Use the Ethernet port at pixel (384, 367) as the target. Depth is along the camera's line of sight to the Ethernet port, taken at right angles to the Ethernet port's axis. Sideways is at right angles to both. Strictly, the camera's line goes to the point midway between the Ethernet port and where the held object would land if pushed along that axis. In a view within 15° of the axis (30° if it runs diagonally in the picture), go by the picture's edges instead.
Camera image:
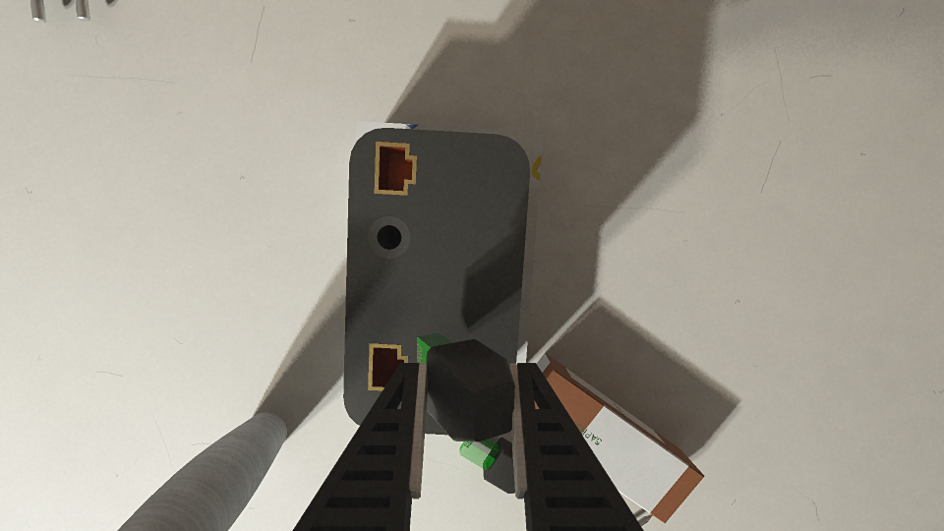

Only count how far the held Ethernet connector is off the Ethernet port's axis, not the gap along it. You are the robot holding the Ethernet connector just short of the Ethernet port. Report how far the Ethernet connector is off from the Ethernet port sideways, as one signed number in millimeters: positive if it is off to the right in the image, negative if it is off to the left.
+9.9 mm
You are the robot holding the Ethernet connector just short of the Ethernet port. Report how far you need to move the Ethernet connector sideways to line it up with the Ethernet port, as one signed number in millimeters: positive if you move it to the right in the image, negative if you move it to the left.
-9.9 mm
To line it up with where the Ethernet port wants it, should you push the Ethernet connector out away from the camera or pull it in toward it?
Push out
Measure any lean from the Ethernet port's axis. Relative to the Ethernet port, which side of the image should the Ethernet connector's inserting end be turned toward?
Right
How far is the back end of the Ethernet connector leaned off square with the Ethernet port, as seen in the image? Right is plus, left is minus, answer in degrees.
29°
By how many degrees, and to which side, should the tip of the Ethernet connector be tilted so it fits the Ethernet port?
29° to the right
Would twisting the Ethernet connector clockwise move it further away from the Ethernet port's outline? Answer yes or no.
No
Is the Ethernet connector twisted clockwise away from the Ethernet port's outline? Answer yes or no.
No
